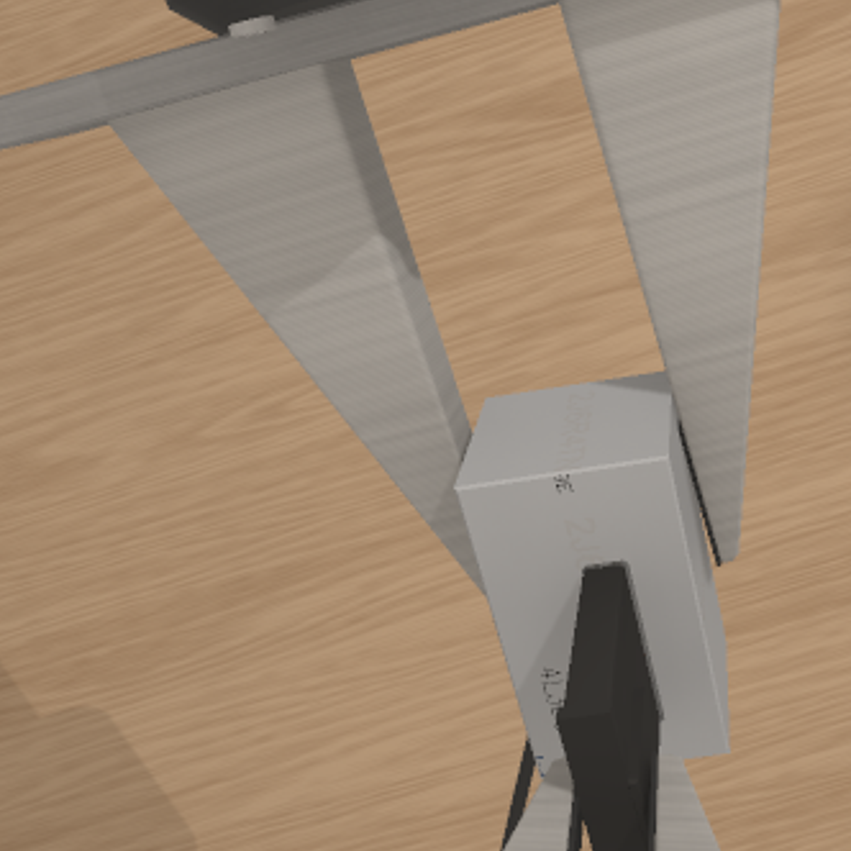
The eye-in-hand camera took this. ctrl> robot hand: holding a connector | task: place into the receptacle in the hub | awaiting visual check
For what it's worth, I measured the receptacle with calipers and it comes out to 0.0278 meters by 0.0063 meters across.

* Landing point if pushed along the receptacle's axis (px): (623, 646)
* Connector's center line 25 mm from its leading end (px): (610, 793)
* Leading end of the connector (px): (623, 647)
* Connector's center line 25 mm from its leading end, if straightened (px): (610, 793)
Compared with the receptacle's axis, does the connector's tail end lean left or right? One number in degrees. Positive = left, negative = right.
0
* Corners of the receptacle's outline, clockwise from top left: (580, 566), (627, 559), (665, 721), (621, 728)
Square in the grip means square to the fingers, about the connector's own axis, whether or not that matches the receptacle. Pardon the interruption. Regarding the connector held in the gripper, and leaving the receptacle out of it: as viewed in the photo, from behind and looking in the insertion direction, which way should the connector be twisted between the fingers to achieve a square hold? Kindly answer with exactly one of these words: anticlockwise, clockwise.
clockwise
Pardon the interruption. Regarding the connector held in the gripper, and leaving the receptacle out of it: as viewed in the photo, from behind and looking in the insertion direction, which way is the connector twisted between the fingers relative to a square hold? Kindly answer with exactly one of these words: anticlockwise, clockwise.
anticlockwise
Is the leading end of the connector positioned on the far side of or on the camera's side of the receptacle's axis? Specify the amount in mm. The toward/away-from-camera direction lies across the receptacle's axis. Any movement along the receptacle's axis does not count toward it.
0 mm
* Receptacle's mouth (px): (624, 646)
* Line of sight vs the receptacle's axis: 40 degrees
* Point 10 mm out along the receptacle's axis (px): (620, 699)
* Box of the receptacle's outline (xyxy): [580, 559, 665, 728]
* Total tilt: 0 degrees
